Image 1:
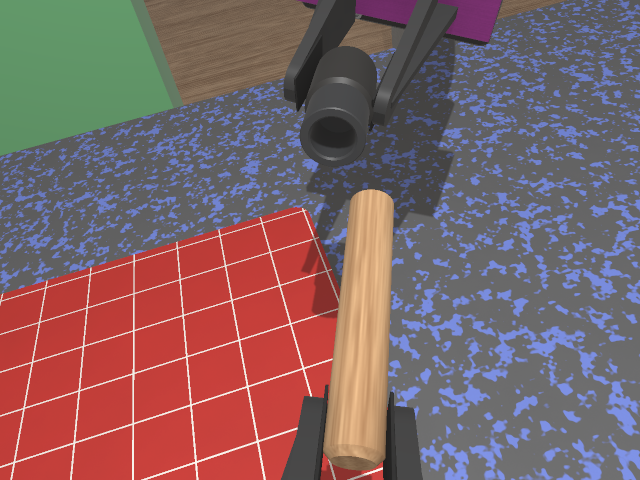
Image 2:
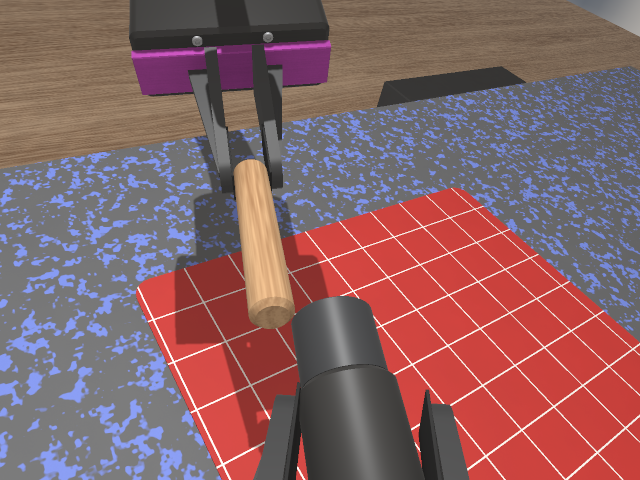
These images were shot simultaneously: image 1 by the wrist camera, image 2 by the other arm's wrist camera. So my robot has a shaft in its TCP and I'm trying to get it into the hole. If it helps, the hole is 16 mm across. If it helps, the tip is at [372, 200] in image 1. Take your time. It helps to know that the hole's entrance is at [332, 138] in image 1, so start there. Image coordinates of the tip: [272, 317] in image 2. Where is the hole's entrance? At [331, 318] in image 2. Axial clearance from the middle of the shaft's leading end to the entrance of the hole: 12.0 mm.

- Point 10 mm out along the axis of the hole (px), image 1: [329, 153]
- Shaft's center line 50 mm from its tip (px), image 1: [362, 327]
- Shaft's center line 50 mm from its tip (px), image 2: [257, 221]
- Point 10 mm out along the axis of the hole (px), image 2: [325, 289]
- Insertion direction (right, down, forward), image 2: [0.16, 0.76, -0.63]
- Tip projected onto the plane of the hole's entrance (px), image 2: [277, 351]
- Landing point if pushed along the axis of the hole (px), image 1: [373, 181]
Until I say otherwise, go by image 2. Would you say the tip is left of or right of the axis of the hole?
Left
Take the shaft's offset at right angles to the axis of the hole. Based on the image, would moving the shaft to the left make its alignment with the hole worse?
Yes
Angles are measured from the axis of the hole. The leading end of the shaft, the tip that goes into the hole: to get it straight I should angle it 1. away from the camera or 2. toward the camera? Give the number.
1
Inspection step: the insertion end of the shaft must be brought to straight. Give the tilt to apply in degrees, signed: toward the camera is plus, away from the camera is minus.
-10°
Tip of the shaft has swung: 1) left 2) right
2
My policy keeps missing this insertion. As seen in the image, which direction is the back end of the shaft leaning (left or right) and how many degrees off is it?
Left, 2 degrees
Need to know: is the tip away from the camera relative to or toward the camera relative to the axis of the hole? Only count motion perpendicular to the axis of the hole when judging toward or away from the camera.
Away
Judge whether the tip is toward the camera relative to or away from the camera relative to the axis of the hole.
Away
